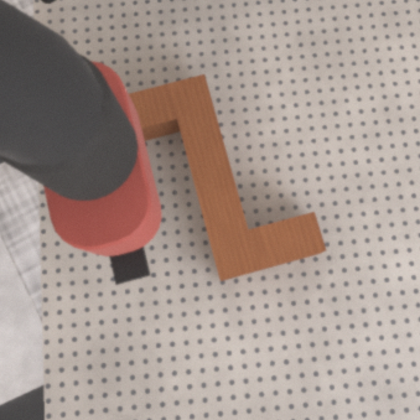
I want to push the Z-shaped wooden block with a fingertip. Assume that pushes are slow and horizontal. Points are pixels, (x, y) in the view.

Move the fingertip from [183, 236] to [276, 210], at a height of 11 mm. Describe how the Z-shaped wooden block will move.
It slides, and turns counterclockwise by about 35° (seen from above).

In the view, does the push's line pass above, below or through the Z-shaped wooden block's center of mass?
Below it

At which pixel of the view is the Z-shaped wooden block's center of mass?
[212, 177]

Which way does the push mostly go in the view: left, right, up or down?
right
